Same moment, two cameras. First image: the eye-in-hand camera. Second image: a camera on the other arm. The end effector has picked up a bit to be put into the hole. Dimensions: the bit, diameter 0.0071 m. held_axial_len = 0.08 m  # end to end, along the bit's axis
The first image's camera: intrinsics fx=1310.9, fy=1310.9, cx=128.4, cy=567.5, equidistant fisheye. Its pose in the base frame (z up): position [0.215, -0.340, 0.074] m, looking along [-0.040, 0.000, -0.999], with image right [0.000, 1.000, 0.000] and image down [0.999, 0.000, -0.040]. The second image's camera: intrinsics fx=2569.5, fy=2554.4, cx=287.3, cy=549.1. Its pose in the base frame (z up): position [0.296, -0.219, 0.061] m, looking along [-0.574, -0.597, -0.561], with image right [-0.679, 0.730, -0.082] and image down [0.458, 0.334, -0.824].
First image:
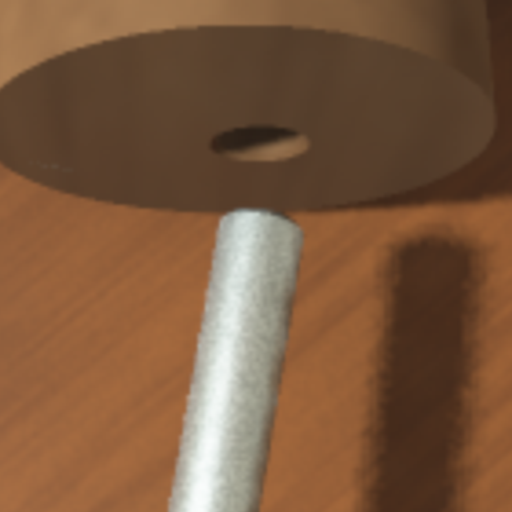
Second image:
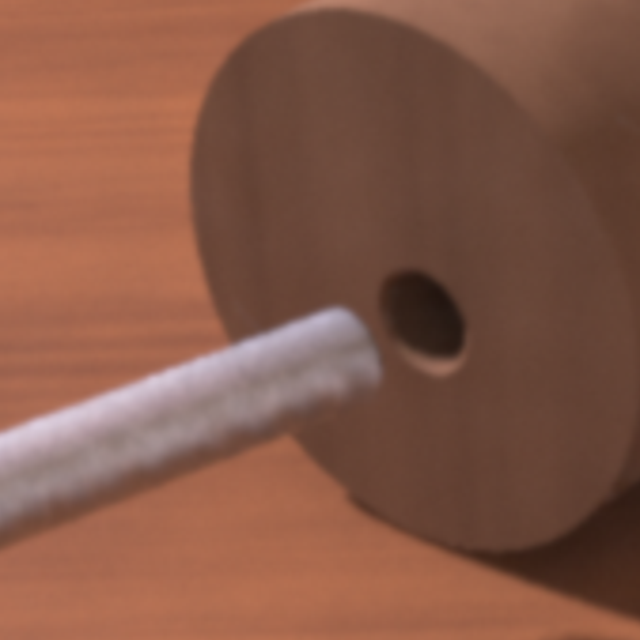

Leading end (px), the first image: [263, 221]
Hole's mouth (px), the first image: [259, 144]
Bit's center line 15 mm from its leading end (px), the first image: [234, 392]
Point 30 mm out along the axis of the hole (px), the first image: [265, 493]
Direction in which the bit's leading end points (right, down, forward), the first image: [0.18, -0.98, 0.10]
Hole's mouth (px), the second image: [422, 321]
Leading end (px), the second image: [357, 354]
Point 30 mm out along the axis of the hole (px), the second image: [129, 504]
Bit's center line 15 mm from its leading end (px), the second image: [184, 421]
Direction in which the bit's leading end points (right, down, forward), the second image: [0.80, -0.34, 0.49]
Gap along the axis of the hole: 7.2 mm
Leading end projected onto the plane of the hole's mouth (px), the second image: [422, 313]
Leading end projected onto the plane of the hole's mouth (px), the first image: [261, 141]
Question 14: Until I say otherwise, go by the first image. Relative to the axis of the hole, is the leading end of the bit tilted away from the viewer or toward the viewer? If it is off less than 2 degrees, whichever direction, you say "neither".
Away
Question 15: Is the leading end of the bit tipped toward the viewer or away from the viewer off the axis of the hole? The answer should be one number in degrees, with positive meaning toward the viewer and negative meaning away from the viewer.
-4.3
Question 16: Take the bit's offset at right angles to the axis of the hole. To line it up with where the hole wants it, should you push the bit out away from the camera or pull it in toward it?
Push out
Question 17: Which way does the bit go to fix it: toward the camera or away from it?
Away from the camera, 0.7 mm.
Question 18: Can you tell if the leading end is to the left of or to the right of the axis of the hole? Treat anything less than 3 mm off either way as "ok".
ok
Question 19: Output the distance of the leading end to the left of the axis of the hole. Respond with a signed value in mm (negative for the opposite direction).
-0.2
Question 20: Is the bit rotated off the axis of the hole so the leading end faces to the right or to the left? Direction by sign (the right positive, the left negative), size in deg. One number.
9.9
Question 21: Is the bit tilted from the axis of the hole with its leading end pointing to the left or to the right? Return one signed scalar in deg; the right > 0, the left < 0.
9.9
